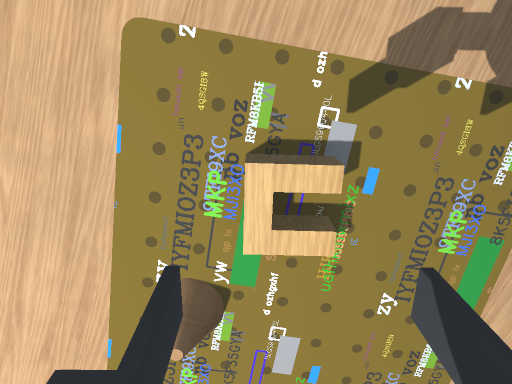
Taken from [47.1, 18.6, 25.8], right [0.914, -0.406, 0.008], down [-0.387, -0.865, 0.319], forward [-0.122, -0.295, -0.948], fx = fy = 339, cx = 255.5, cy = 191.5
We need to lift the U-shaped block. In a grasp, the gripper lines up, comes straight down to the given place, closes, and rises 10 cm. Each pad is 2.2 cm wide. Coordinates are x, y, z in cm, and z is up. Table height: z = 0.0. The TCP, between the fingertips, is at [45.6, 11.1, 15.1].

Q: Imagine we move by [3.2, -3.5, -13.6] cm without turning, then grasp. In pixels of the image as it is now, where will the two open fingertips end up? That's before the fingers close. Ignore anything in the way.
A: [275, 205] and [387, 206]

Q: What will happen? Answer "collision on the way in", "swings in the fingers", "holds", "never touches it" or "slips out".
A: collision on the way in

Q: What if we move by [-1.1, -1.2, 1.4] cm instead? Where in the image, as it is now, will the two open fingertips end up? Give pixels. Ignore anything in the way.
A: [162, 352] and [410, 353]

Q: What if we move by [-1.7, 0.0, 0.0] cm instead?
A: [141, 306] and [370, 308]

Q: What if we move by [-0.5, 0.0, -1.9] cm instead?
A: [180, 268] and [383, 269]

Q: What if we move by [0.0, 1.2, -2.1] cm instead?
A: [177, 237] and [383, 239]
